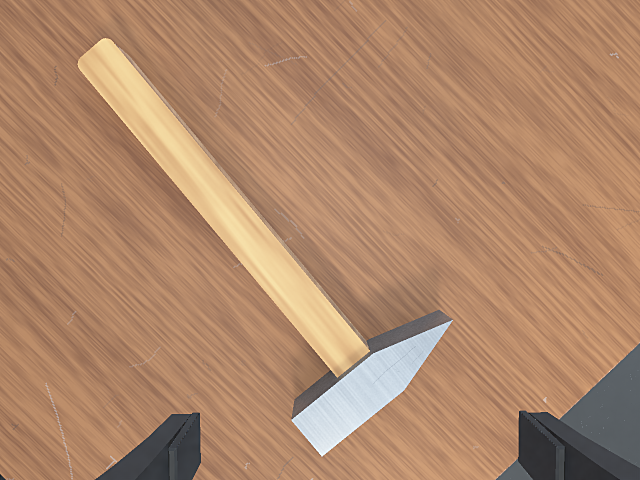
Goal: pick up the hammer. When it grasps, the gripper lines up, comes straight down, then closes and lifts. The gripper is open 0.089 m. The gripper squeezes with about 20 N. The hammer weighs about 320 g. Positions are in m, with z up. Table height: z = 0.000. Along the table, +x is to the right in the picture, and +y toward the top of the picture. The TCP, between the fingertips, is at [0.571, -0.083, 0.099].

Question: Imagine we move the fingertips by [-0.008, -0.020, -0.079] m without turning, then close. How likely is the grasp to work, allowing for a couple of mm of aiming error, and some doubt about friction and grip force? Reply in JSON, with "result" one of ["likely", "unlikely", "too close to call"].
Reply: {"result": "likely"}

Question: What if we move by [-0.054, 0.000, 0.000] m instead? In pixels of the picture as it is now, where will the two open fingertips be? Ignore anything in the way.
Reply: [11, 436] and [326, 435]

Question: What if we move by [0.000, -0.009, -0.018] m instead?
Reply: [217, 435] and [490, 433]
